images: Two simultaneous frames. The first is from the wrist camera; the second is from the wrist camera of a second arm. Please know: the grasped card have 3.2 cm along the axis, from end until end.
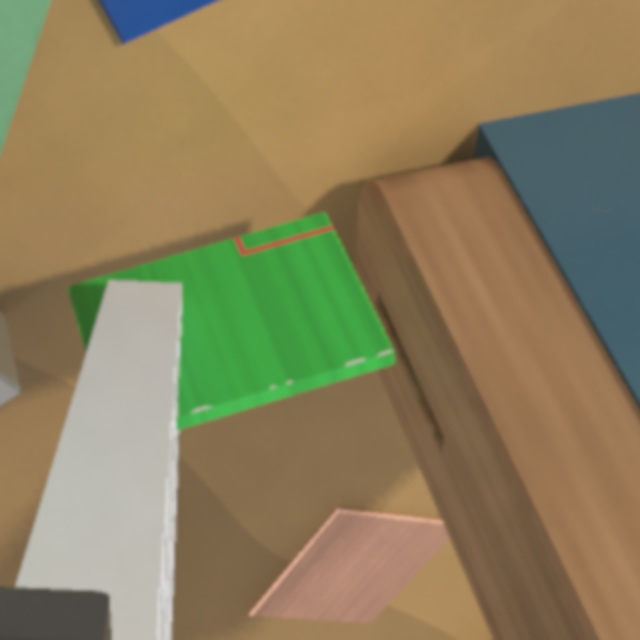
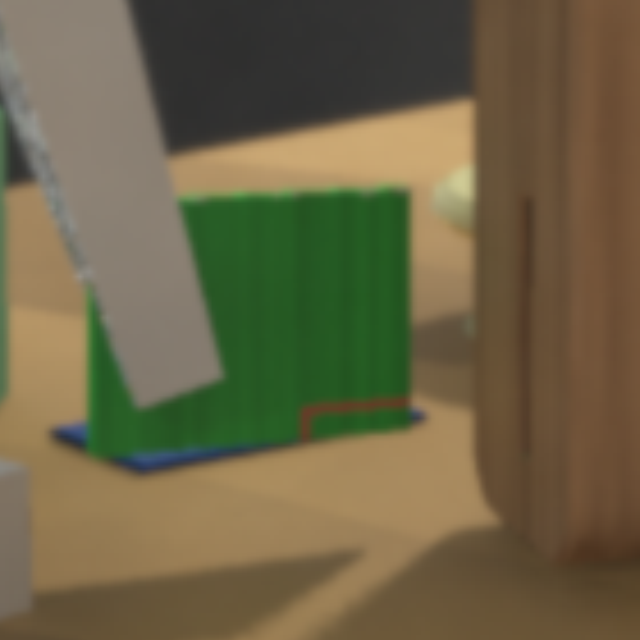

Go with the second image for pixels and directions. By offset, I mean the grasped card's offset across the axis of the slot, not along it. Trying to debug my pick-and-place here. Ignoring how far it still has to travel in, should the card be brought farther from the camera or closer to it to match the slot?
Closer
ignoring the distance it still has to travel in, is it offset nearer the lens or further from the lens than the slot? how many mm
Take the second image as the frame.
further from the lens, 15 mm
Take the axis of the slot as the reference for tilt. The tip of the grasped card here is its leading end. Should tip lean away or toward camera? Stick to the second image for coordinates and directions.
toward
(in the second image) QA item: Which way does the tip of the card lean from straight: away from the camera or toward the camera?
The tip leans 5.8° away from the camera.
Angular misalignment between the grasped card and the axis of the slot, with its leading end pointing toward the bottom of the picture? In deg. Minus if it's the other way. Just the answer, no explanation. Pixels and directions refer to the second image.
0.0
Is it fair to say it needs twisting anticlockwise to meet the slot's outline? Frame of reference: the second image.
No
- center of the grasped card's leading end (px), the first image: (358, 284)
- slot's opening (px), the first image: (406, 365)
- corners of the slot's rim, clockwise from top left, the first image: (375, 287), (442, 435), (440, 448), (374, 301)
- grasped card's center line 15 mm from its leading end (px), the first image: (234, 321)
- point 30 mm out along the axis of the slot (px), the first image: (168, 417)
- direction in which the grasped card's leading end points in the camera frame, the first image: [0.95, -0.28, 0.12]
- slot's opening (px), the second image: (525, 328)
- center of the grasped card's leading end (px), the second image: (407, 308)
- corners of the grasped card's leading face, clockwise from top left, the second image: (403, 184), (411, 187), (411, 431), (402, 427)
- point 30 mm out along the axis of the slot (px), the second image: (210, 350)
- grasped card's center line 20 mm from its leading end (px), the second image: (212, 321)
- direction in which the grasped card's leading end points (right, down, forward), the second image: [0.90, -0.04, 0.43]
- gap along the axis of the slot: 7 mm
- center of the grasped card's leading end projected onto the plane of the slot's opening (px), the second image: (471, 303)
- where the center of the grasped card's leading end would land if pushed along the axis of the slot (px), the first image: (413, 272)
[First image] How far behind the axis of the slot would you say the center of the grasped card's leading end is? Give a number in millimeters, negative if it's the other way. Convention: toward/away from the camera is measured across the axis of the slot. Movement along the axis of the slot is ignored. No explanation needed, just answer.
-12
